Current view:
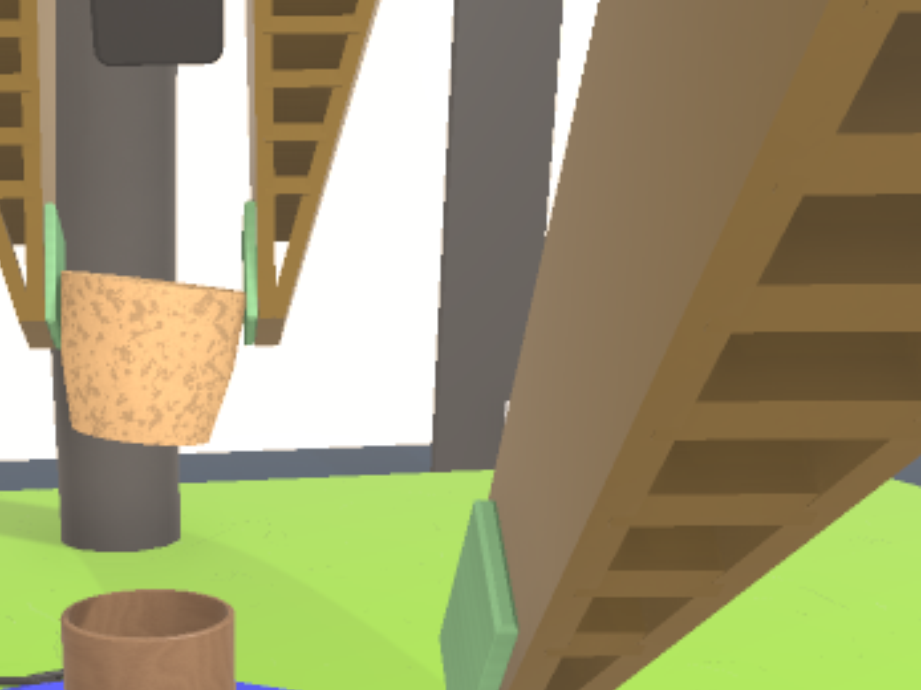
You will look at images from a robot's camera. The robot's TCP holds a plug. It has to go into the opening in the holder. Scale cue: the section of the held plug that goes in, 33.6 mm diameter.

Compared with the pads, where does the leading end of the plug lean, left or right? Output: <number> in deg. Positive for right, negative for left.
-7
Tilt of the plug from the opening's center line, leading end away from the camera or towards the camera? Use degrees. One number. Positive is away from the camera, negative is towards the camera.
0
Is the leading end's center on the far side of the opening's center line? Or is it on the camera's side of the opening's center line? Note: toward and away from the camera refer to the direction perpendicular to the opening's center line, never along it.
camera's side
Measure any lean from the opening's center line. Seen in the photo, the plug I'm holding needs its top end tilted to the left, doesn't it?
Yes
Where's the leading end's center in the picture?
[140, 432]
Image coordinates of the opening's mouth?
[147, 612]
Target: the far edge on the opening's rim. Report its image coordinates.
[147, 590]
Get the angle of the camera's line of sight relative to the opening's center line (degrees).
73°
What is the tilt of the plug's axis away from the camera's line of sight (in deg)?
82°
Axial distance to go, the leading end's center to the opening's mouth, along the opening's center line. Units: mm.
38 mm
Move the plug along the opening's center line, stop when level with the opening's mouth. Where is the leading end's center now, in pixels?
[146, 619]
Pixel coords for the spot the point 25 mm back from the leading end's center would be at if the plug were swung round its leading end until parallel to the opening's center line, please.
[136, 300]
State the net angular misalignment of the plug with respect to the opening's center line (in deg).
7°
